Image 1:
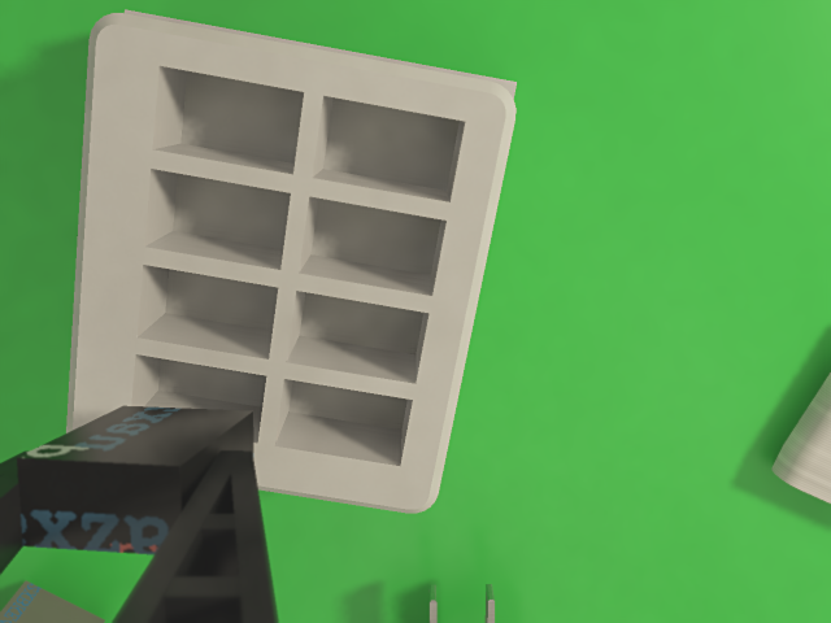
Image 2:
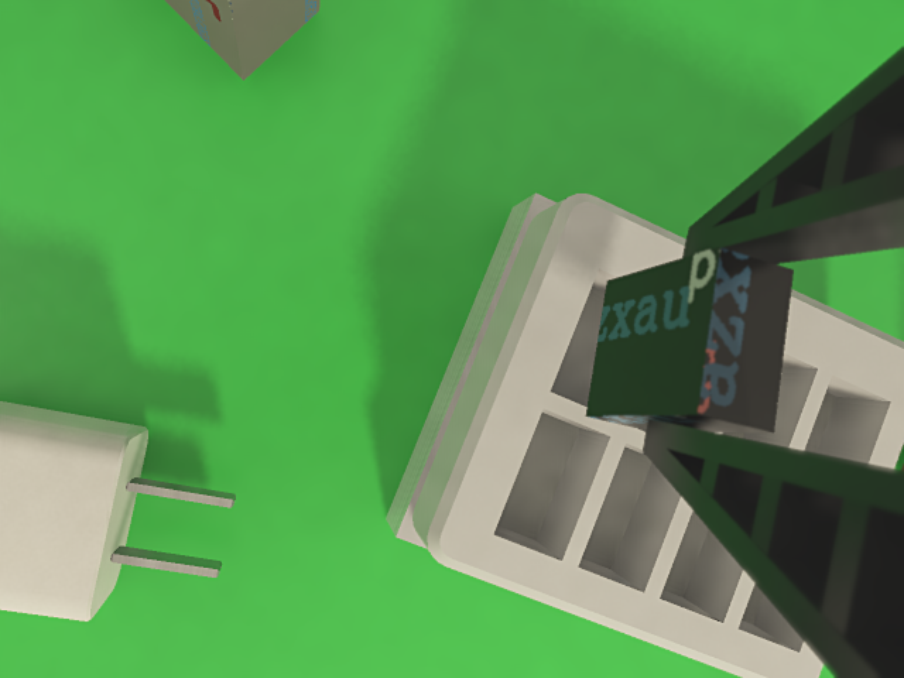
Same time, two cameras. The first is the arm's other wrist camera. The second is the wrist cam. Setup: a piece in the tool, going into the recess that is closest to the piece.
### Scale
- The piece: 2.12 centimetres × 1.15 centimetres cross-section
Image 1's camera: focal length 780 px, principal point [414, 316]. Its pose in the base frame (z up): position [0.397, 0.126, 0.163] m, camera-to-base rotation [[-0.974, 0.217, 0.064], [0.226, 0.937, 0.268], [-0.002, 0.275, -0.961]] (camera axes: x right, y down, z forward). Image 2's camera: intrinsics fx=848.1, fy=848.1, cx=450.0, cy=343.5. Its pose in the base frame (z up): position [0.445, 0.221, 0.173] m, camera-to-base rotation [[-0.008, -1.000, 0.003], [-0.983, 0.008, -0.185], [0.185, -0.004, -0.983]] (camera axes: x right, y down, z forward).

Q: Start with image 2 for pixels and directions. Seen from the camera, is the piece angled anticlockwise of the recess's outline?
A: Yes

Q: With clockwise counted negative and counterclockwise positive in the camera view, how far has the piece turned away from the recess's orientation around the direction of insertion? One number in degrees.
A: +10°

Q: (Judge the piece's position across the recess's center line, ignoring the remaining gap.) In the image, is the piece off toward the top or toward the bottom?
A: Bottom

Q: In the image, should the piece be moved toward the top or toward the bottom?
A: Top

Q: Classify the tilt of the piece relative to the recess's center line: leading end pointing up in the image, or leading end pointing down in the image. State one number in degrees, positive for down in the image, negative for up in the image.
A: +5

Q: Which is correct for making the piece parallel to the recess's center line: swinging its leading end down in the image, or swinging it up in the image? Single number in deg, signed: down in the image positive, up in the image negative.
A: -5

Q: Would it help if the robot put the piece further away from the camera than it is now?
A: Yes

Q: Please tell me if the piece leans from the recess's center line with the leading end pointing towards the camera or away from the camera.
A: Towards

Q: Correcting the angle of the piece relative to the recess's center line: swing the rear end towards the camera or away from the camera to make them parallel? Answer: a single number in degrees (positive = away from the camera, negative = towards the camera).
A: -10

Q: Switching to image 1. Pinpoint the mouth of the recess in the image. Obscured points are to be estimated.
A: [197, 399]

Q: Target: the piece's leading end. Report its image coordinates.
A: [188, 444]

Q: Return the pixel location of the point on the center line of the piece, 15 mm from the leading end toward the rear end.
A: [144, 475]

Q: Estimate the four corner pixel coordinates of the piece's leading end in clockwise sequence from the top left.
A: [123, 405], [253, 410], [254, 482], [126, 476]

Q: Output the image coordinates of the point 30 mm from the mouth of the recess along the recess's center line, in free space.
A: [138, 482]

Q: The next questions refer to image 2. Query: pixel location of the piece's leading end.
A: [628, 356]

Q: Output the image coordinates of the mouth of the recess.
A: [608, 344]

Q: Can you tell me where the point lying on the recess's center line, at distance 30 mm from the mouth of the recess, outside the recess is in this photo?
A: [689, 343]

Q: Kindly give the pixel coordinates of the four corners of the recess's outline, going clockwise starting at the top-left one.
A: [598, 268], [664, 298], [617, 420], [550, 391]

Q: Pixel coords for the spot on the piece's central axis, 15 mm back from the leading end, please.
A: [688, 347]

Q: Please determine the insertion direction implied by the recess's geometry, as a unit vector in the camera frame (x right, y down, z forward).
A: [-0.18, 0.00, 0.98]

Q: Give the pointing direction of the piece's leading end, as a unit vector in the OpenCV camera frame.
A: [-0.35, 0.09, 0.93]

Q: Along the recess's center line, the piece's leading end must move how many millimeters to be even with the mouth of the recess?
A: 14.2 mm

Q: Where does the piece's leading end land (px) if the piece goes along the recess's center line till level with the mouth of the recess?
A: [595, 355]

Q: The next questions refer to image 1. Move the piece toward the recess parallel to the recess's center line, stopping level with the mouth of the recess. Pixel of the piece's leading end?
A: [211, 408]
